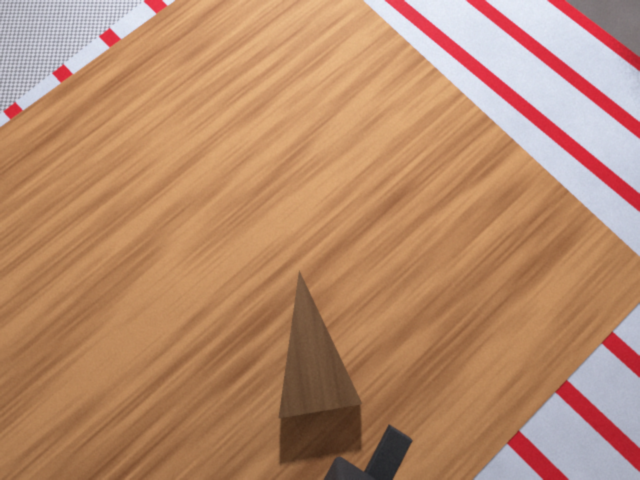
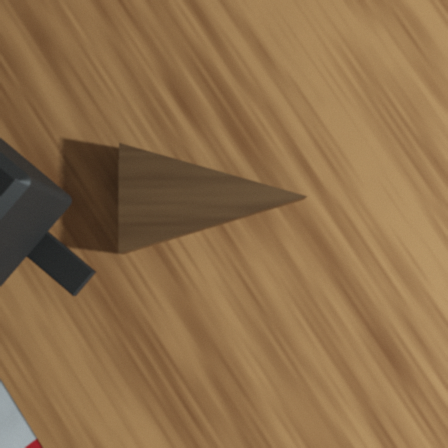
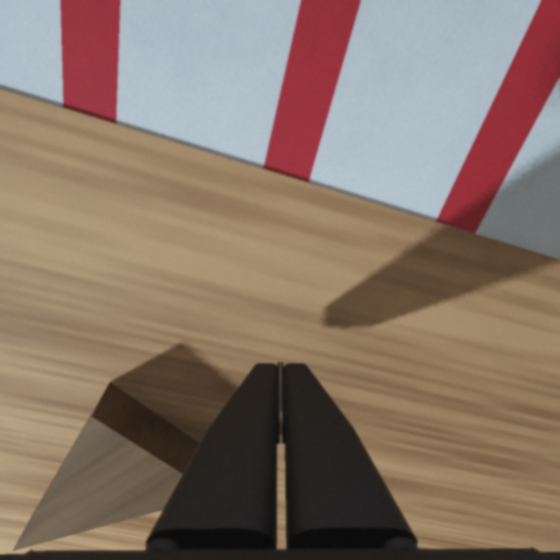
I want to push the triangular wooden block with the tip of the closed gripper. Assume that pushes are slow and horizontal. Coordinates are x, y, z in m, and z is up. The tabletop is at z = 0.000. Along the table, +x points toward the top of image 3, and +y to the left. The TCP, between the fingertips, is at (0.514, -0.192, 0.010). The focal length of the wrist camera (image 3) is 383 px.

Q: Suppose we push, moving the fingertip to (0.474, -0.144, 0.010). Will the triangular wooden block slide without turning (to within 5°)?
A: Yes
